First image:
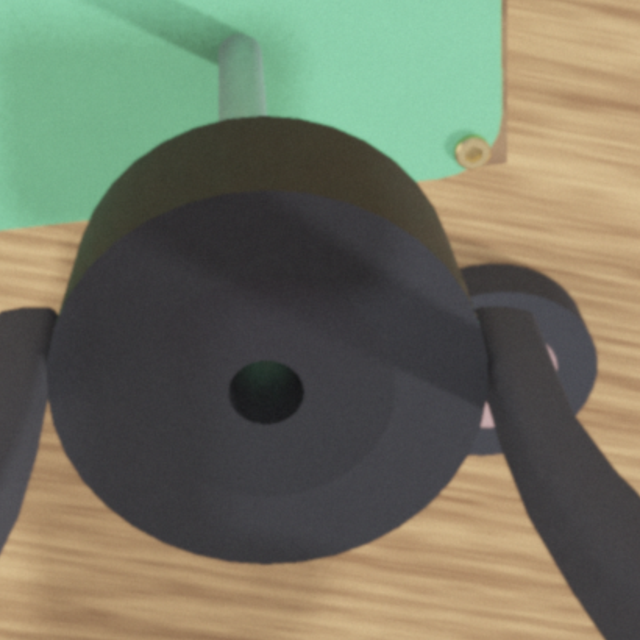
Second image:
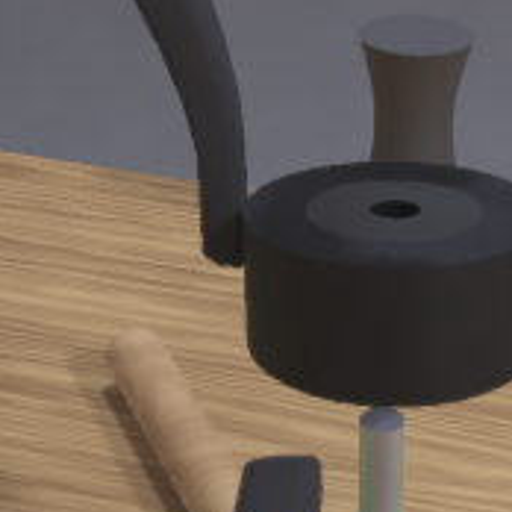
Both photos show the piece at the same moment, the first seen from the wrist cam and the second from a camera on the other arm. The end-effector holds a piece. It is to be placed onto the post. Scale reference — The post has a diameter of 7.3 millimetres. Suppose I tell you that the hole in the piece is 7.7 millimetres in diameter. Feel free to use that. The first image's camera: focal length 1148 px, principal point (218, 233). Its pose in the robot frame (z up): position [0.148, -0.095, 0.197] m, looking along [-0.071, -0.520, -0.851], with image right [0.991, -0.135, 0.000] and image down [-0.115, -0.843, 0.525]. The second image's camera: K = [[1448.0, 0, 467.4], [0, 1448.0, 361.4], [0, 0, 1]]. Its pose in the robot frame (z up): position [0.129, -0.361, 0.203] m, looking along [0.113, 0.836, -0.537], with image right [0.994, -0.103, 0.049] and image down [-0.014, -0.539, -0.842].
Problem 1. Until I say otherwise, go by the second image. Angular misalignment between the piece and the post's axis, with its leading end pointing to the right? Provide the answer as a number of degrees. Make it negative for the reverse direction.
1

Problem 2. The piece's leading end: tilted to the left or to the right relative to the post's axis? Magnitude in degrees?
1 degree right

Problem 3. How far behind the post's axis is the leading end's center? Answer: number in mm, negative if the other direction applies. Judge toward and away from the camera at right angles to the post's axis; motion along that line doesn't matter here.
-0.7

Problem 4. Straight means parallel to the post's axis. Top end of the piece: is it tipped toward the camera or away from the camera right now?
away

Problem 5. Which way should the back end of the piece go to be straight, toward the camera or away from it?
Toward the camera, by 6°.
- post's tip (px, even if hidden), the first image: (247, 221)
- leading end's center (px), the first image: (263, 292)
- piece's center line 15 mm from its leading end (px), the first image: (265, 358)
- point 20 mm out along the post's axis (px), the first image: (250, 312)
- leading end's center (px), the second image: (394, 342)
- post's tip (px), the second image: (382, 419)
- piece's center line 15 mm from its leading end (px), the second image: (394, 251)
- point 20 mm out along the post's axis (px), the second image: (384, 311)
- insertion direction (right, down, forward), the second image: [-0.05, 0.84, 0.54]
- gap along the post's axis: 15.1 mm
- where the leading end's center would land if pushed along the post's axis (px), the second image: (392, 422)
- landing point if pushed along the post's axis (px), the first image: (259, 226)
